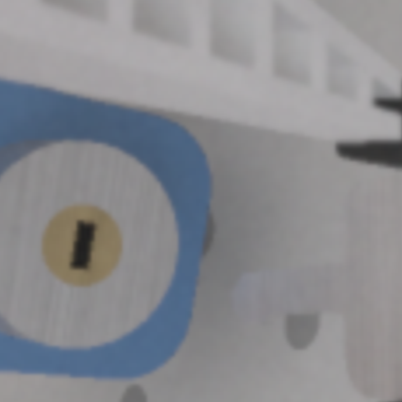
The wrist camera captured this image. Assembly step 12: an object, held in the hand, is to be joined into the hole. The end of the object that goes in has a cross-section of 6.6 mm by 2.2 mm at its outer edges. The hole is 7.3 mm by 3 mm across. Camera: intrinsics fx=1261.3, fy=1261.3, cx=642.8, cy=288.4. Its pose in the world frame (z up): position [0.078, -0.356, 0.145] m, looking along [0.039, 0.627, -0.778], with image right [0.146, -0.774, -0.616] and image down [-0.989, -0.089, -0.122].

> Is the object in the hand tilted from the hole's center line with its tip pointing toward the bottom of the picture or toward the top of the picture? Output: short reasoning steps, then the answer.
Tip at x=239, y=300
30 mm back along its center line: x=375, y=289
If it were straight, that would be at x=389, y=324
The difference has a component of 33.1 px toward the top of the picture
At about 8.78 px/mm, that's 33.1 / 8.78 = 3.8 mm
Its rear end leans asin(3.8 / 30) = 7° that way, so its tip points toward the bottom of the picture
So: down

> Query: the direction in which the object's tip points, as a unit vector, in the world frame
[-0.13, 0.99, -0.09]

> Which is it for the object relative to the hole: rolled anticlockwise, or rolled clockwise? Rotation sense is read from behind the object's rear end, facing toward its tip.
anticlockwise

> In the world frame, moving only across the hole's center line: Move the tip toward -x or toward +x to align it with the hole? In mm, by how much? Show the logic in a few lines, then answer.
Move toward the bottom of the picture ≈ -4.3 mm, along [-1.00, 0.00, 0.01]
Move away from the viewer ≈ 0.4 mm, along [-0.01, 0.00, -1.00]
x: -4.3 × -1.0 + 0.4 × -0.01 = 4.3 mm
So: +x, 4.3 mm

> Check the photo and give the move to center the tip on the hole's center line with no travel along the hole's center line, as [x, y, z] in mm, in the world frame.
[4.3, 0.0, -0.4]

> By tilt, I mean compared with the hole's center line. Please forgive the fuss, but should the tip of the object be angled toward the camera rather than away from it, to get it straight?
Yes
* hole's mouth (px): x=83, y=245
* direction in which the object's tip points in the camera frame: [-0.73, 0.05, 0.68]
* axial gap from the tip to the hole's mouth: 43.2 mm
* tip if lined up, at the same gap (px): x=247, y=267
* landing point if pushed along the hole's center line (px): x=75, y=273
